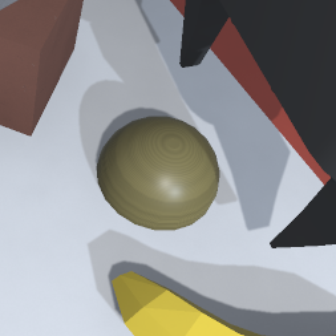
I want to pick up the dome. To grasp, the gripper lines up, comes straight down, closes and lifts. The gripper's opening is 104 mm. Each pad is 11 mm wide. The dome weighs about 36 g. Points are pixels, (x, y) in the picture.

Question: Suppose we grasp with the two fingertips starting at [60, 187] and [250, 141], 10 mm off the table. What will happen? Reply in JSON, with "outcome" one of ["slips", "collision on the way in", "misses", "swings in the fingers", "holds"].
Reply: {"outcome": "holds"}
